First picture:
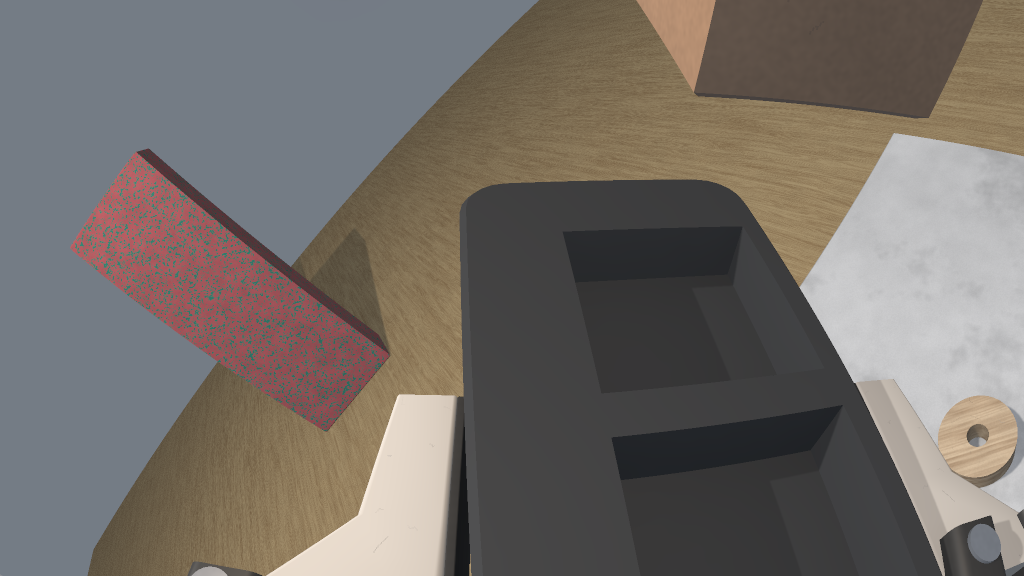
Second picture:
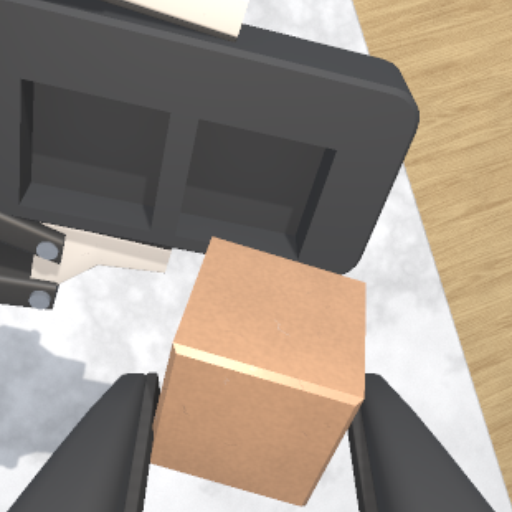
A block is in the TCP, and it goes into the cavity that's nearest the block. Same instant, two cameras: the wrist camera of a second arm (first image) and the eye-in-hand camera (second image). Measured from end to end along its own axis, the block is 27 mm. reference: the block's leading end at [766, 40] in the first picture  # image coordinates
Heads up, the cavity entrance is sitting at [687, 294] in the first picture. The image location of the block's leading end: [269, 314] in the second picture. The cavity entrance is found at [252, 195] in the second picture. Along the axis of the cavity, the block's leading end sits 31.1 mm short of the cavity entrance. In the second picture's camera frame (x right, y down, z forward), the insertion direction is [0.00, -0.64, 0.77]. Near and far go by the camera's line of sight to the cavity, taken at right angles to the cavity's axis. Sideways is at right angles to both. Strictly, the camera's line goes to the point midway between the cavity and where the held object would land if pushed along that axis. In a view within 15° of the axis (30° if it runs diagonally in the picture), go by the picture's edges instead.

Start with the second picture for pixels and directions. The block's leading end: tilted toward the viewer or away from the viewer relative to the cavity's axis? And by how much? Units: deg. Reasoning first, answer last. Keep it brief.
Leading end at [269, 314]
20 mm back along its center line: [251, 400]
If it were straight, that would be at [272, 404]
The difference has a component of 3.6 px toward the viewer
At about 4.51 px/mm, that's 3.6 / 4.51 = 0.8 mm
Its tail end leans asin(0.8 / 20) = 2° that way, so its leading end points away from the viewer
=> Away, 2°

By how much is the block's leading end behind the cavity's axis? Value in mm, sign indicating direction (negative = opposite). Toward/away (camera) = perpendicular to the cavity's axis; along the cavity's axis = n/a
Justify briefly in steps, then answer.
The second picture: leading end at [269, 314], cavity at [252, 195]
The first picture: leading end at [766, 40], cavity at [687, 294]
Let g be the gap along the axis, d the offset away from the second picture's camera, and s the offset to the right in the second picture
s ≈ 2.7 mm
In the second picture it looks 20.3 mm out along the axis: 0.51 g + 0.86 d - 0.02 s = 20.3
In the first picture it looks 27.1 mm out along the axis: 0.76 g + 0.45 d + 0.47 s = 27.1
Solving: g = 30.8 mm, d = 5.4 mm
=> +5.4

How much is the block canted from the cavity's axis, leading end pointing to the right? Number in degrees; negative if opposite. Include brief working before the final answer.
Leading end at [269, 314]
20 mm back along its center line: [251, 400]
If it were straight, that would be at [272, 404]
The difference has a component of 20.5 px to the left
At about 6.81 px/mm, that's 20.5 / 6.81 = 3.0 mm
Its tail end leans asin(3.0 / 20) = 9° that way, so its leading end points to the right
=> +9

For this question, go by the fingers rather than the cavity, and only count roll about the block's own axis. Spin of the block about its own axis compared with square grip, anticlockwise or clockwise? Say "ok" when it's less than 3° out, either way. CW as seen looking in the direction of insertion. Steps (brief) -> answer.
Across its leading end, its midline runs from [202, 295] to [335, 334]
Square in the fingers, that would run from [201, 308] to [338, 321]
So it's rolled about 14° clockwise
=> Clockwise

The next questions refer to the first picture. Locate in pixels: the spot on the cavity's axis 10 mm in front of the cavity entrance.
[705, 229]

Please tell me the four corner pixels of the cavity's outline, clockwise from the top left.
[562, 231], [742, 226], [824, 368], [601, 393]

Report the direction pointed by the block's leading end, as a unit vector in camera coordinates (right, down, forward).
[-0.02, 0.62, 0.78]

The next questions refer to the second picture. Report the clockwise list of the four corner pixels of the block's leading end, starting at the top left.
[217, 239], [359, 282], [314, 380], [189, 343]

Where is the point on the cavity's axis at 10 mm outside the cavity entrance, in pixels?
[252, 222]

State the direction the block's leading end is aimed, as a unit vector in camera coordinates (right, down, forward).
[0.15, -0.60, 0.78]

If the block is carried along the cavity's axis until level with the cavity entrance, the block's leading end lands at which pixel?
[265, 216]

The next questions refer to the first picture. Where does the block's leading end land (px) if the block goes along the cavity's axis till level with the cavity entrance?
[708, 272]
